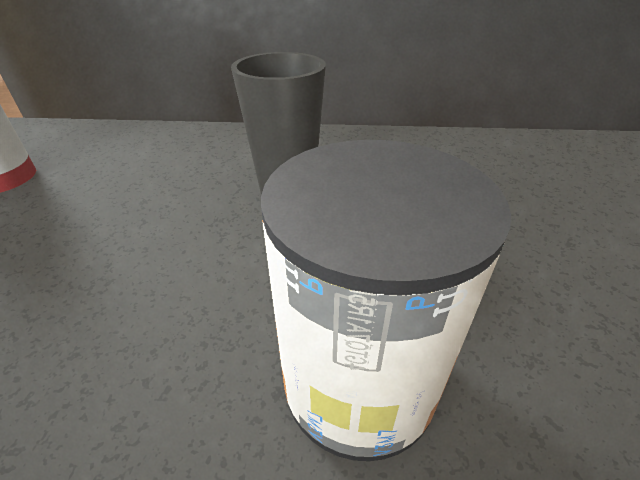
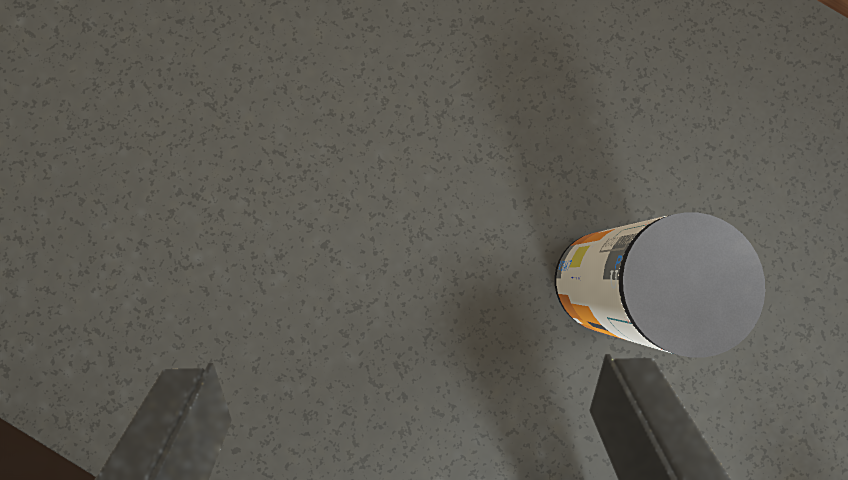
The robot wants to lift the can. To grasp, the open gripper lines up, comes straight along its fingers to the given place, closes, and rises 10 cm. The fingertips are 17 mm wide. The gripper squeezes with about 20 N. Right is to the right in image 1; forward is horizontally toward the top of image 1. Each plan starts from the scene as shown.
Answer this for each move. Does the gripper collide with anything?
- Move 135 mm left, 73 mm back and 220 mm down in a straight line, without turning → Yes
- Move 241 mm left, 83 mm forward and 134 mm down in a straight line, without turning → No
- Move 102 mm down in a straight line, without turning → No
